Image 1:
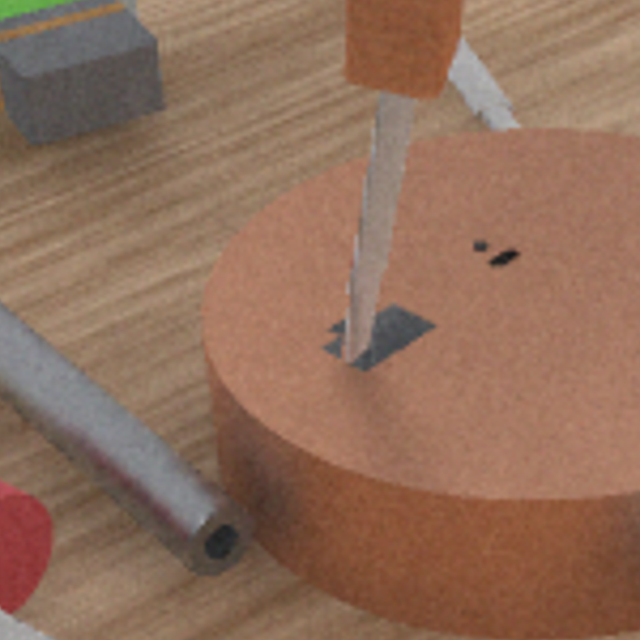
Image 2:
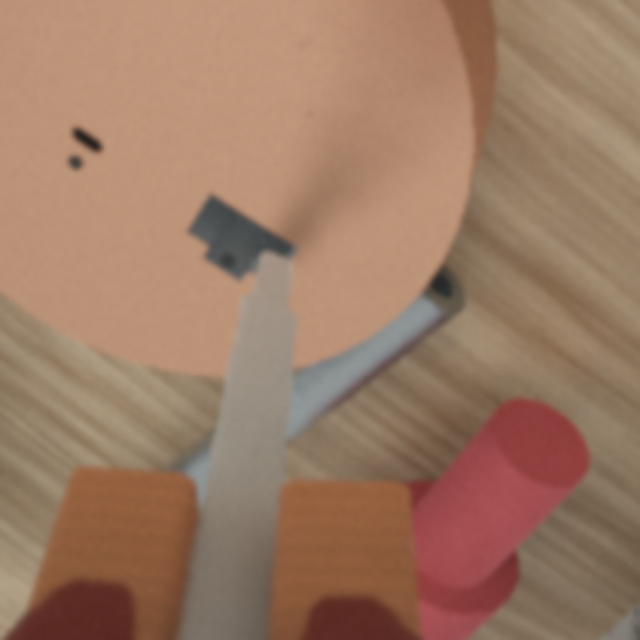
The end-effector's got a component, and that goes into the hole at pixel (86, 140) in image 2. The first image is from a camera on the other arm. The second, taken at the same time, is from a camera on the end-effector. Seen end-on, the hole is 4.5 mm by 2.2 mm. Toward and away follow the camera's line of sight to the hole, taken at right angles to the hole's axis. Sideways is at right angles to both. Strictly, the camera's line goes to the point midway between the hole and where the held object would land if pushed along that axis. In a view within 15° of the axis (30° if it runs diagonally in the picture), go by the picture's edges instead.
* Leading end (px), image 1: [354, 351]
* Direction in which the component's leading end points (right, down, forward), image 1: [-0.14, 0.56, 0.82]
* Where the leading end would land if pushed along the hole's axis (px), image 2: [278, 257]

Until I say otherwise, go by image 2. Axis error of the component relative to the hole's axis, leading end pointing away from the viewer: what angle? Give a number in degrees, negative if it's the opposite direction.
19

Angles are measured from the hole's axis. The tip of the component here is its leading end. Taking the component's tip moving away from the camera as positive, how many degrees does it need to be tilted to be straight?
-19°
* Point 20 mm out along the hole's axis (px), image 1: [501, 112]
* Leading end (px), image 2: [276, 261]
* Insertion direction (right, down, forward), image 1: [0.03, 0.79, 0.62]
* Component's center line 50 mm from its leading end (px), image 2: [243, 503]

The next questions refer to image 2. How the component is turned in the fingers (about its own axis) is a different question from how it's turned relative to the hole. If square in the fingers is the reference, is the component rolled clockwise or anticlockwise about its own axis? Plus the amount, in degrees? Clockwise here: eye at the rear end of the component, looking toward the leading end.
Hard to tell from this view: probably between 38° clockwise and 11° clockwise. A closer look or another angle would help.

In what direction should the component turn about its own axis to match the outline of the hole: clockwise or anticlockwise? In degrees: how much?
Can't tell exactly from this view: probably between 26° clockwise and 2° anticlockwise. A closer look or another angle would help.
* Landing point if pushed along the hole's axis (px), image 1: [355, 357]
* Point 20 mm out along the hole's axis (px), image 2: [5, 228]
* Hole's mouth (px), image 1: [504, 258]
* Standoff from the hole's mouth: 1 mm

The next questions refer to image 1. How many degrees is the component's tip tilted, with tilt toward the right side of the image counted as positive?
-9°
